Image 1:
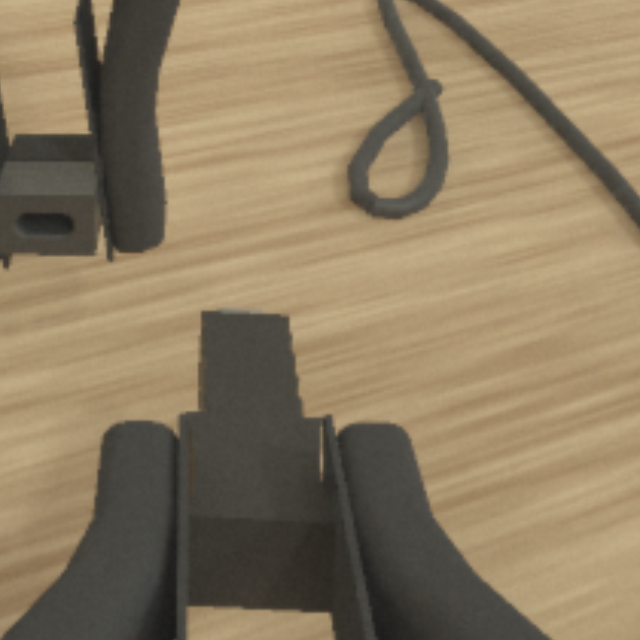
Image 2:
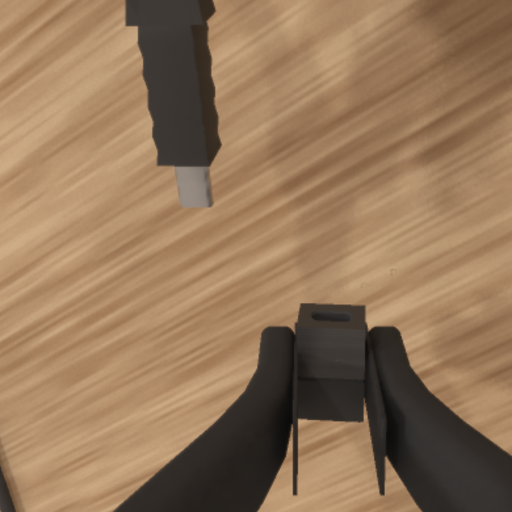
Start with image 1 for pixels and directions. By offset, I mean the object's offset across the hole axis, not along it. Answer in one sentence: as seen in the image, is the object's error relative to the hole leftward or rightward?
Its error is rightward.
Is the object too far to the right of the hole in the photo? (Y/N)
Y
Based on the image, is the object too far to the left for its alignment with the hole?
No
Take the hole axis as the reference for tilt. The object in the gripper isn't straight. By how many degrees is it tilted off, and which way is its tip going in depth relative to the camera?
6.4°, tip away from the camera
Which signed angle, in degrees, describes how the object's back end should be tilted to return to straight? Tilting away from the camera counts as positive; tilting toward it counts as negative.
+6.4°
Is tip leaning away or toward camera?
away
